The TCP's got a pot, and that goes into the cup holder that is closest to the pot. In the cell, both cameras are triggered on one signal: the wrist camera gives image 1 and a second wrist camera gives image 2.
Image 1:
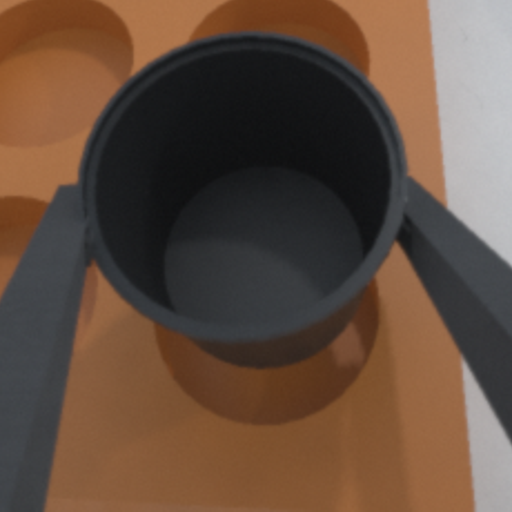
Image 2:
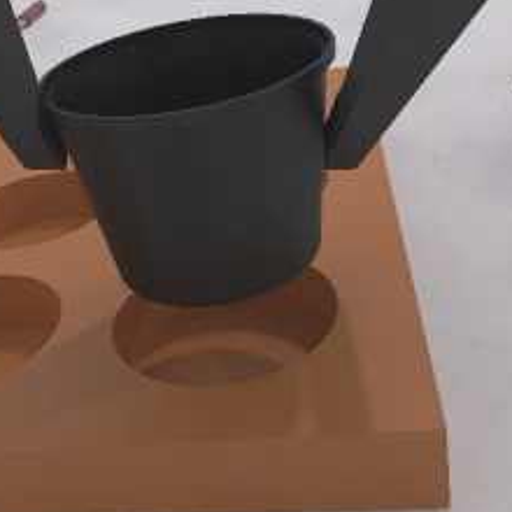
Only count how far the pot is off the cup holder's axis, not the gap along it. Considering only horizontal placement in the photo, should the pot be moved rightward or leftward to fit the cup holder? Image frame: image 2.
It should be moved leftward.

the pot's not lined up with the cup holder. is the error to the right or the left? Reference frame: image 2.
to the right

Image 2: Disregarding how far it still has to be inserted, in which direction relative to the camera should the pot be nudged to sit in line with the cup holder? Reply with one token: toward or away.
toward
